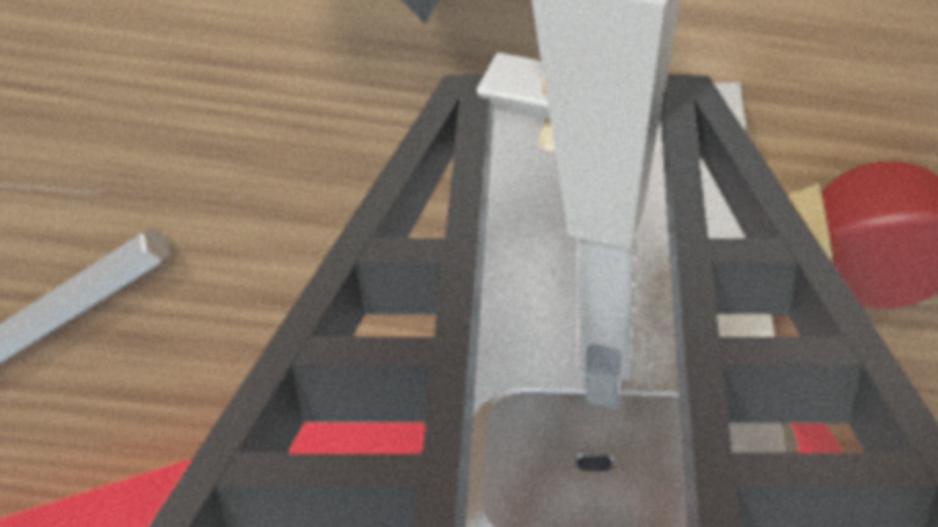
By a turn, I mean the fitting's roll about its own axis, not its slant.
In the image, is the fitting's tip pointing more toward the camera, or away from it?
Away
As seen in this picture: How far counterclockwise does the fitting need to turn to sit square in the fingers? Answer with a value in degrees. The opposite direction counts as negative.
17
